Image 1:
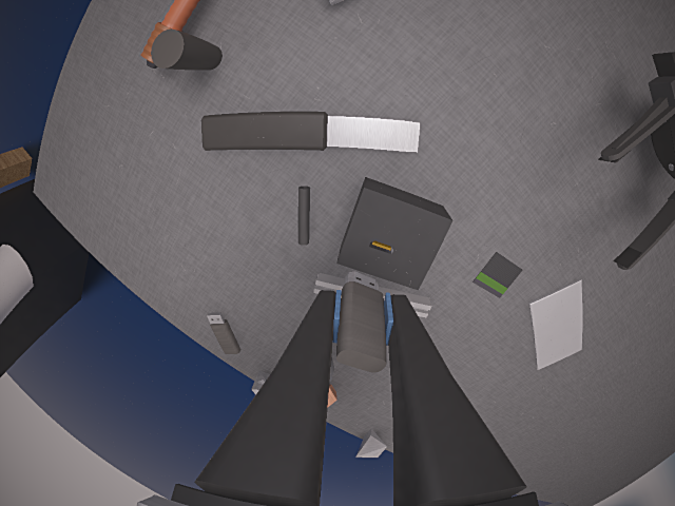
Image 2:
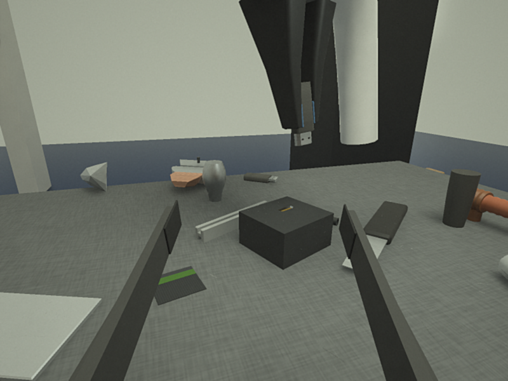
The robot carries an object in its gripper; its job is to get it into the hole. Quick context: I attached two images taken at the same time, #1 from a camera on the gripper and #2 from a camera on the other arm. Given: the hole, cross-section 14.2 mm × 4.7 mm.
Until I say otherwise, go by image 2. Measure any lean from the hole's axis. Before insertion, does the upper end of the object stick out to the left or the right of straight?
left
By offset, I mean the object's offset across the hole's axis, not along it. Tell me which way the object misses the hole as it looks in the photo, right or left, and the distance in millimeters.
Right, 11.1 millimeters
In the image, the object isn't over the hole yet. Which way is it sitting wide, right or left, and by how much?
Right, 11.1 mm
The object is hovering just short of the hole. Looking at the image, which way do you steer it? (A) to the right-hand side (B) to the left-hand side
B
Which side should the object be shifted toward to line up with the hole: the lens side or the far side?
the lens side
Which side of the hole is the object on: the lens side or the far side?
the far side
